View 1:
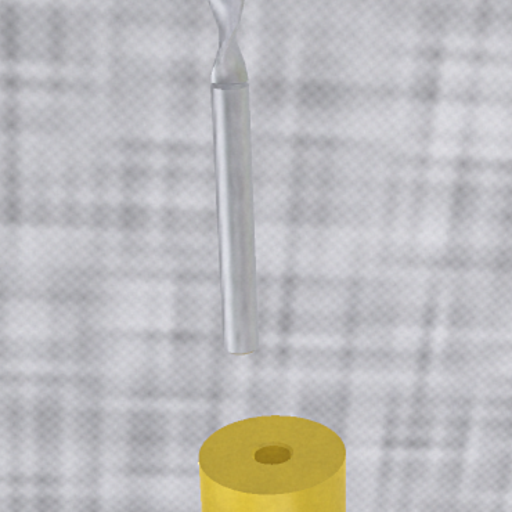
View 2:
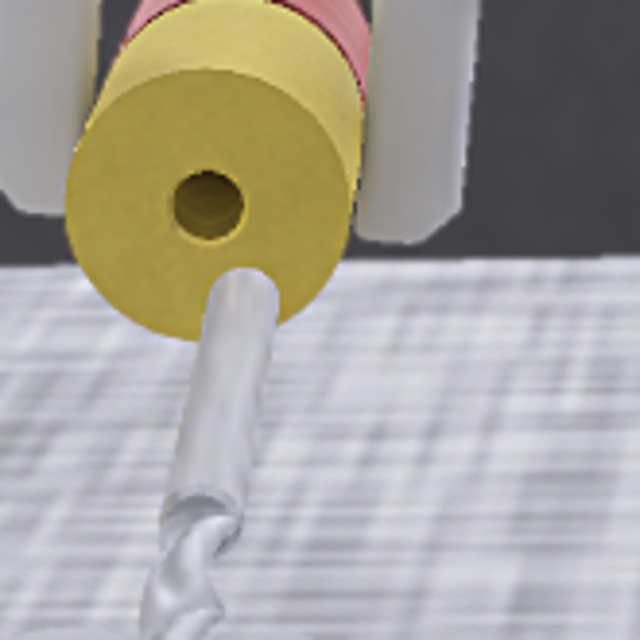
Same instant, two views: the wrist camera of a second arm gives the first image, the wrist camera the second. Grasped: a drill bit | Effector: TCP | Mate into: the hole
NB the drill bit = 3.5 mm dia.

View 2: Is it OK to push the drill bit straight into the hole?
No. Tilt the drill bit's rear end 2 deg to the near side, pivoting on its leading end. Move the drill bit 0.003 m left. Then guide it straight in.
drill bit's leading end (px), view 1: [241, 348]
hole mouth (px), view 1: [272, 453]
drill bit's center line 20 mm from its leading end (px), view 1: [232, 153]
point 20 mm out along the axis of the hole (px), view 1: [267, 273]
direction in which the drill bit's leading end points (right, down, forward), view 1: [0.00, 0.93, 0.38]
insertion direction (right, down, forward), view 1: [-0.01, 0.91, 0.42]
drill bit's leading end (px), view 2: [244, 299]
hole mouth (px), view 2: [207, 207]
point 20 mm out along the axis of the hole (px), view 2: [170, 331]
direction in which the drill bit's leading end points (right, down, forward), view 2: [-0.02, -0.25, 0.97]
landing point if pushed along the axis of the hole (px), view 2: [261, 230]
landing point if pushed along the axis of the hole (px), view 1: [244, 447]
